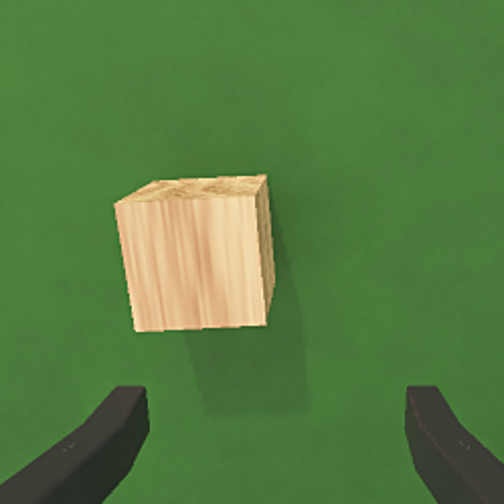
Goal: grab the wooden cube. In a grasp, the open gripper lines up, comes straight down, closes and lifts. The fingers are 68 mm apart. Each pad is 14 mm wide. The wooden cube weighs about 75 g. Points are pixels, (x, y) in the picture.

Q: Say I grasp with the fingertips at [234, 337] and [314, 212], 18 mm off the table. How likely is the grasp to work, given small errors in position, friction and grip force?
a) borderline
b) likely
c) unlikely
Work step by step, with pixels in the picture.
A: Way in: clear.
The fingers overlap it by 32 mm from their tips.
They meet a corner or a slope.
That's too steep for friction to hold.
Answer: c
